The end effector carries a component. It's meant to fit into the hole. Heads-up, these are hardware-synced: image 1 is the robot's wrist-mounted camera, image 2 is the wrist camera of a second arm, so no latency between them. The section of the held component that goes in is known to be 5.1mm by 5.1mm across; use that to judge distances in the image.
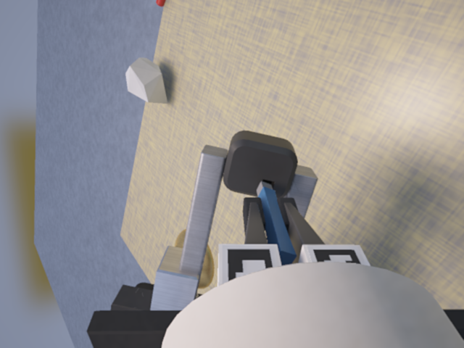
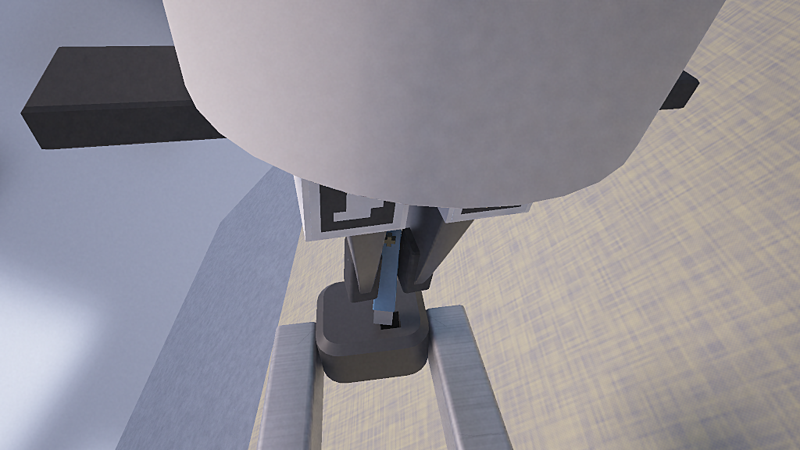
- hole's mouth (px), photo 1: [267, 185]
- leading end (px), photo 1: [263, 187]
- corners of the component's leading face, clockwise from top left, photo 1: [261, 180], [271, 184], [266, 193], [256, 189]
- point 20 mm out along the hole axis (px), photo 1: [269, 208]
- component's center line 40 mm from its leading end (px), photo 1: [279, 244]
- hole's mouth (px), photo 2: [389, 320]
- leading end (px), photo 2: [383, 317]
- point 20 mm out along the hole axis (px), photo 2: [386, 270]
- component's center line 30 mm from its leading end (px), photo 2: [390, 235]
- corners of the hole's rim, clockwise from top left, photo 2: [379, 313], [398, 311], [400, 327], [381, 329]
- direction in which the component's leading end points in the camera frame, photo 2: [-0.08, 0.78, 0.63]
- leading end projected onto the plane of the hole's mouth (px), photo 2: [383, 321]
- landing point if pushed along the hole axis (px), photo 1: [263, 185]
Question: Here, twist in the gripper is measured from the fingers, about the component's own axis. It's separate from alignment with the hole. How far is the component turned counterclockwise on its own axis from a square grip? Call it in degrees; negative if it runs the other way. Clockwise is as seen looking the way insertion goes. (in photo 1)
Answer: -20
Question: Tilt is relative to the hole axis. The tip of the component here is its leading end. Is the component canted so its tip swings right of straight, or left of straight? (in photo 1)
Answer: Left
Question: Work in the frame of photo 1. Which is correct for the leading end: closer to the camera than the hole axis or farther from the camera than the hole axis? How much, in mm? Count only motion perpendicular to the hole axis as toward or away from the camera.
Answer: 0 mm
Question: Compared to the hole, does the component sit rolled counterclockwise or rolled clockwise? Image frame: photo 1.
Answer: clockwise
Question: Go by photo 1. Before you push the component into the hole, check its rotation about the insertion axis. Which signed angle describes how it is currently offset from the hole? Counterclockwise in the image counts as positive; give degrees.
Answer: -11°
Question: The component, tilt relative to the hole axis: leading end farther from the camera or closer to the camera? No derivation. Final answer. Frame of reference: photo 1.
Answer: closer
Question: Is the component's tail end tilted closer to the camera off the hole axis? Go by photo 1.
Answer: no
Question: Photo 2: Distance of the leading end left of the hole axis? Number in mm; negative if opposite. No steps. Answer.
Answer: 2
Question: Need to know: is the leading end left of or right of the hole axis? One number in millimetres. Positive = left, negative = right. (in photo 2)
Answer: 2
